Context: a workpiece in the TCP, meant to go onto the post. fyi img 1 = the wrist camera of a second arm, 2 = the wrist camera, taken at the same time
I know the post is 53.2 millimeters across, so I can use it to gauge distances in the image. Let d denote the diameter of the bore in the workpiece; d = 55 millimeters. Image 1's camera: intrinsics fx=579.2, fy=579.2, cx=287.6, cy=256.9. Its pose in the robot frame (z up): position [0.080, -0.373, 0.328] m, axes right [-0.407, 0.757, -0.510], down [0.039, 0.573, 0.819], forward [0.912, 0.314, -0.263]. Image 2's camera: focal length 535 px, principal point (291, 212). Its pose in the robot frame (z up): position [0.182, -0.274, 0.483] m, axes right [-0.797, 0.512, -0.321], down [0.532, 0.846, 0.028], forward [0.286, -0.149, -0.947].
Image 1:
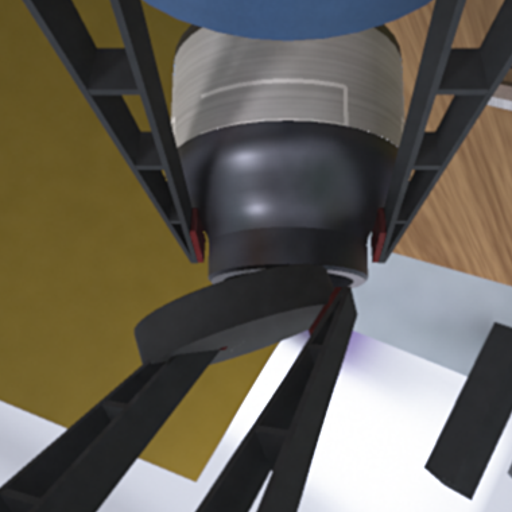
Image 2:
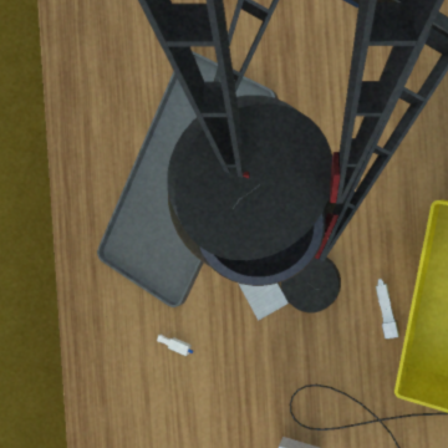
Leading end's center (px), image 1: (233, 303)
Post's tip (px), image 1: (288, 282)
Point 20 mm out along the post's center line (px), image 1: (288, 343)
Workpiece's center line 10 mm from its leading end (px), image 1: (243, 335)
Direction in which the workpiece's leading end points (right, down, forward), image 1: [-0.32, -0.91, 0.25]
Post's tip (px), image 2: (260, 228)
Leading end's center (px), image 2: (247, 174)
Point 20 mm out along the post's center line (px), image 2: (262, 249)
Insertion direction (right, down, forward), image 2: [-0.10, -0.36, 0.93]
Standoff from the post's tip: 9.6 mm
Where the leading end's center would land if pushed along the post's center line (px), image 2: (246, 166)
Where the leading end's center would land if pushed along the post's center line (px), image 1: (233, 271)

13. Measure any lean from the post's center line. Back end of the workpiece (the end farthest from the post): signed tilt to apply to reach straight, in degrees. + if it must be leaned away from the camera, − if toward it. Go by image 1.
4°

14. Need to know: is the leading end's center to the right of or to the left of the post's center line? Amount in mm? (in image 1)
Left, 17.2 mm

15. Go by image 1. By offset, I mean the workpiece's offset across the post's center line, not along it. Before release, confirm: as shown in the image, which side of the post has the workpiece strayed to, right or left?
Left

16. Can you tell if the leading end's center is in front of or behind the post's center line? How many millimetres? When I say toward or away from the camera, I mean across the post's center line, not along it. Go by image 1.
In front, 19.8 mm

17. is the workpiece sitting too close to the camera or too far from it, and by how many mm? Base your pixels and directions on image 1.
too close to the camera, 19.8 mm
